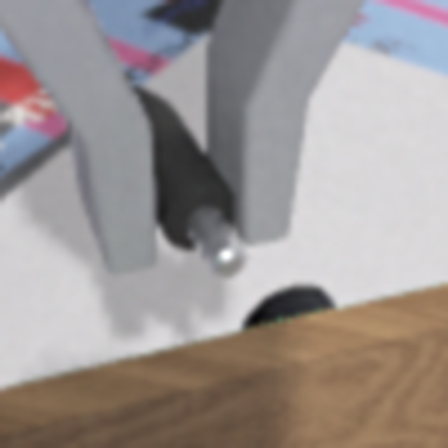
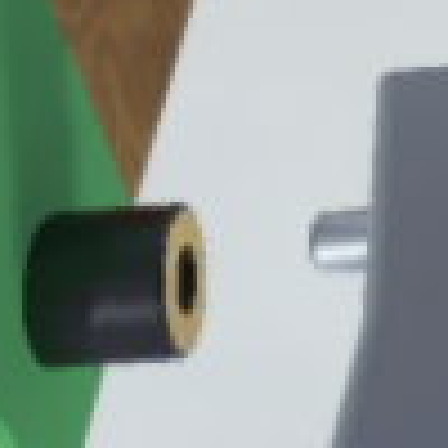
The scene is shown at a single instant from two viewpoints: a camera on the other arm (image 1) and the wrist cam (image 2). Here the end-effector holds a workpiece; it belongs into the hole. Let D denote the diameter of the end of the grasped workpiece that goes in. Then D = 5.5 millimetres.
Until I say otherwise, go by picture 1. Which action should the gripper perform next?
Swing the workpiece's back end 4.7° to the right and 4.5° away from the viewer, pivoting on its leading end. Shift the workpiece 3.2 mm to the right and 1.4 mm away from the viewer. Then guide it straight in.
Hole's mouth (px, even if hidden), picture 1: (287, 321)
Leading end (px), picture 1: (232, 266)
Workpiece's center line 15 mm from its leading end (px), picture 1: (190, 201)
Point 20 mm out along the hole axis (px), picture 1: (238, 228)
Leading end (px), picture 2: (315, 245)
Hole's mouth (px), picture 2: (186, 279)
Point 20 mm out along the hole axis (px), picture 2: (409, 263)
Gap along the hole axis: 12.2 mm
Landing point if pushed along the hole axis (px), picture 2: (176, 255)
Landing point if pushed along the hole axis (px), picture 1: (262, 326)
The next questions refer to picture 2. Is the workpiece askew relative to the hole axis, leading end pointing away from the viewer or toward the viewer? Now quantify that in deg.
6.3° away
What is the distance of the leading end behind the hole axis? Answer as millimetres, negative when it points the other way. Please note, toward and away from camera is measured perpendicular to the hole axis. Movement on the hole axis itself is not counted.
-2.8
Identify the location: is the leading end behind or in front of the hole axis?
In front
